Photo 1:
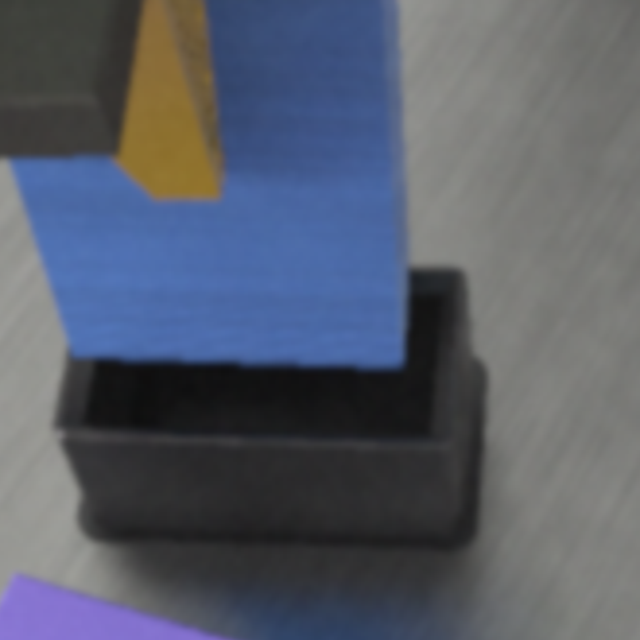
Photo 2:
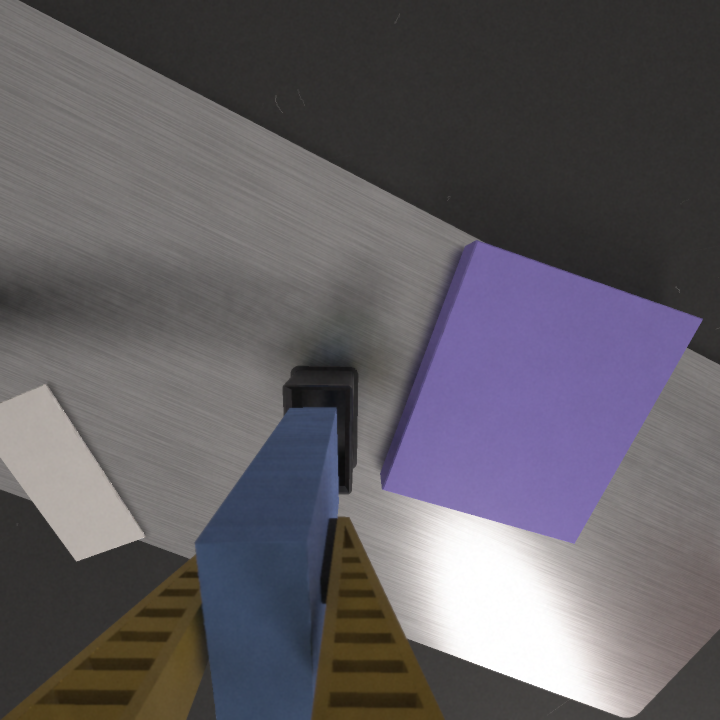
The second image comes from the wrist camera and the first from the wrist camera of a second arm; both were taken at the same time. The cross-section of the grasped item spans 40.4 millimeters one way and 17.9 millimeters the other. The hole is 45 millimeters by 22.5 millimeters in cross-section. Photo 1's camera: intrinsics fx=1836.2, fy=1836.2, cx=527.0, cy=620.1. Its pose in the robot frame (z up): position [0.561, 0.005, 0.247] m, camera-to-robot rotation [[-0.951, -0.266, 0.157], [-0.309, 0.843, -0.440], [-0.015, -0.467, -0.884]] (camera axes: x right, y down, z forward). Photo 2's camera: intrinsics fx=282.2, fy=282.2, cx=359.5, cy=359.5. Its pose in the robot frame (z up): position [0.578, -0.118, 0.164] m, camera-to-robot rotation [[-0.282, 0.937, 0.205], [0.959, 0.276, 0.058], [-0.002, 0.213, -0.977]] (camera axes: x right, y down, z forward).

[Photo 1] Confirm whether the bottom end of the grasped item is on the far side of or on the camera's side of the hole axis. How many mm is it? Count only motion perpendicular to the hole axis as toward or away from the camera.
far side, 0.3 mm
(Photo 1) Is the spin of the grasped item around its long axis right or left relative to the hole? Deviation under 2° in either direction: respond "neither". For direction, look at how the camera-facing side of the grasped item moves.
neither
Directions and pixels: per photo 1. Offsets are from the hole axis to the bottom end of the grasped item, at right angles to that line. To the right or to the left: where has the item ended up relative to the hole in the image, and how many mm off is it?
To the left, 1.1 mm
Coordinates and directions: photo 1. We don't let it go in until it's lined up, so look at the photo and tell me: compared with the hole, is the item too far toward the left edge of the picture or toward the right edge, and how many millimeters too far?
Toward the left edge, 1.1 mm
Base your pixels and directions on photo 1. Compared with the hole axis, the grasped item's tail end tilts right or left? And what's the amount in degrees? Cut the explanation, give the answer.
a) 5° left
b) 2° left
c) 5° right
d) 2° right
d
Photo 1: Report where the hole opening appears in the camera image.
(263, 348)
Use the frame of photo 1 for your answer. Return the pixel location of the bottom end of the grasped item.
(244, 303)
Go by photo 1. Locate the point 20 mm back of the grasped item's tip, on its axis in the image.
(225, 197)
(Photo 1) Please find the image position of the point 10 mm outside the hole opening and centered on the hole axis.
(252, 300)
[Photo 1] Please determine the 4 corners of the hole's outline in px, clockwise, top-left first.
(104, 275), (442, 283), (431, 425), (78, 415)
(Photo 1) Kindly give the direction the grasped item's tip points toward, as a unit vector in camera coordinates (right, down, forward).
[-0.03, 0.46, 0.89]
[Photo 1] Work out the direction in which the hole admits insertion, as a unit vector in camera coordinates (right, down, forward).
[0.01, 0.47, 0.88]
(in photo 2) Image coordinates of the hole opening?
(318, 441)
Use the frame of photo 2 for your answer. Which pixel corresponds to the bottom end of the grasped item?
(315, 456)
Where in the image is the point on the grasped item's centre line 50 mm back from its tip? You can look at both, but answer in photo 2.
(281, 571)
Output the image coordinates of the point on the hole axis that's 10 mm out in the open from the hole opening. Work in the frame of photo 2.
(314, 454)
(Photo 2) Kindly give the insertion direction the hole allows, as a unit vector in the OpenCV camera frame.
[0.00, -0.21, 0.98]
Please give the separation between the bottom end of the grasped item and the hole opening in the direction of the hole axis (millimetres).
9.4 mm
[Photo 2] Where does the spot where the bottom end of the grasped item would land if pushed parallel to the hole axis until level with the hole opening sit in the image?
(318, 444)
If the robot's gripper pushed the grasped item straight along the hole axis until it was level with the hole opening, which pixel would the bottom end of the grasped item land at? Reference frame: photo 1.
(255, 348)
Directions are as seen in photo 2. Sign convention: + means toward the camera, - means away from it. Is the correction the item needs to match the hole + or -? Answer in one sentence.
The correction is +.
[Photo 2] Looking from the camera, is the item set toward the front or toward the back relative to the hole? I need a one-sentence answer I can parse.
It is set toward the back.
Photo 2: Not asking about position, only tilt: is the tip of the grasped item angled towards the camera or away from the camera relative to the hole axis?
away
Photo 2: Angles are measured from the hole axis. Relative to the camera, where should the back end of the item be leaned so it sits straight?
Away from the camera
